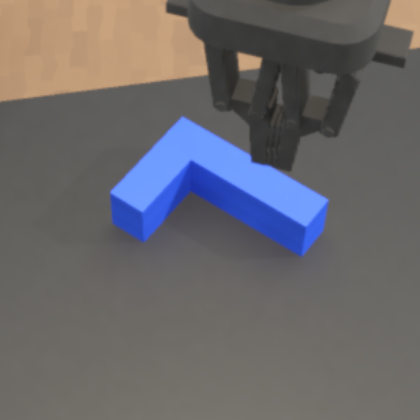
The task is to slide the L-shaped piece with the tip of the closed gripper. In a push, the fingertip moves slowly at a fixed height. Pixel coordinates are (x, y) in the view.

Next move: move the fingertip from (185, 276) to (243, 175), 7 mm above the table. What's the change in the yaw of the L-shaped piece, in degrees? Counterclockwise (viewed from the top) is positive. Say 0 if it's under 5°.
19
